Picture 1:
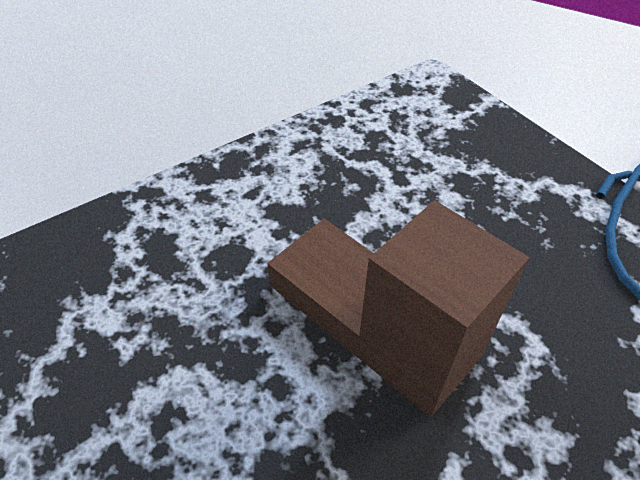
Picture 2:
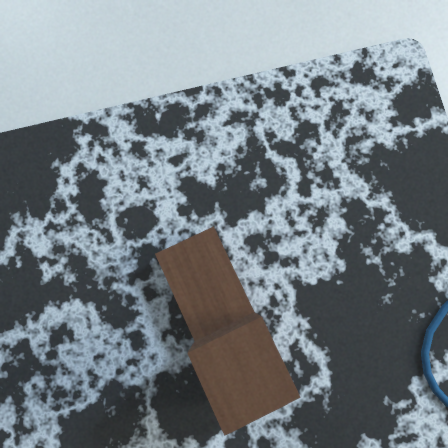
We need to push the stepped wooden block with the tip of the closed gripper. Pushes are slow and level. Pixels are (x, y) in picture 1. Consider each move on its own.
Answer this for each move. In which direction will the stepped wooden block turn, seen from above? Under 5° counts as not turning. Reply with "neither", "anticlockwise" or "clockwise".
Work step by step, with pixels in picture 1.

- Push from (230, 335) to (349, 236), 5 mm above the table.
Center of mass: (405, 304)
Looking along the push, its line passes 53 mm left of the center of mass.
Pushing on the left turns it clockwise.
Answer: clockwise

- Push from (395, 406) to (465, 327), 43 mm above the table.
Center of mass: (405, 304)
Looking along the push, its line passes 27 mm right of the center of mass.
Pushing on the right turns it counterclockwise.
Answer: anticlockwise

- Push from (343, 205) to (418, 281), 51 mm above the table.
Center of mass: (405, 304)
Looking along the push, its line passes 1 mm right of the center of mass.
That leaves almost no lever to turn it.
Answer: neither

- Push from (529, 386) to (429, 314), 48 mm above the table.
Center of mass: (405, 304)
Looking along the push, its line passes 10 mm left of the center of mass.
Pushing on the left turns it clockwise.
Answer: clockwise
